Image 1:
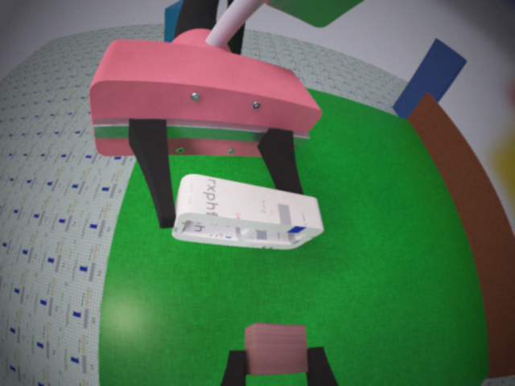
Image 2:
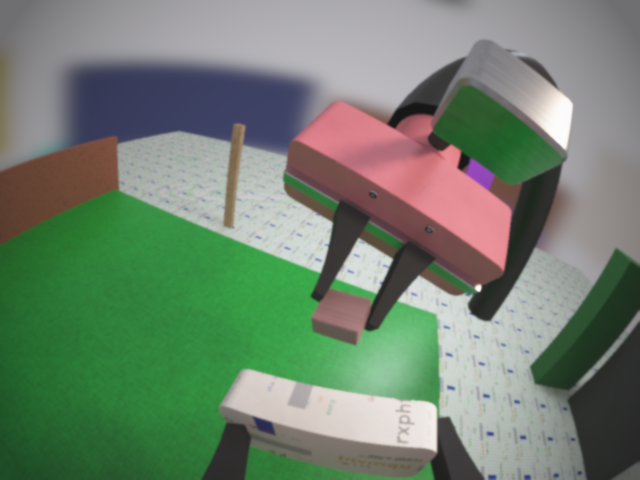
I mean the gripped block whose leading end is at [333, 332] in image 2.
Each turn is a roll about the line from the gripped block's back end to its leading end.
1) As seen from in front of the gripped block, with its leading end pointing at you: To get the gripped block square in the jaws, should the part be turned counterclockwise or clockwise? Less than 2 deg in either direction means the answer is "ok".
clockwise

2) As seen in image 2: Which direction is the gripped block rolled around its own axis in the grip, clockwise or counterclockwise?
counterclockwise
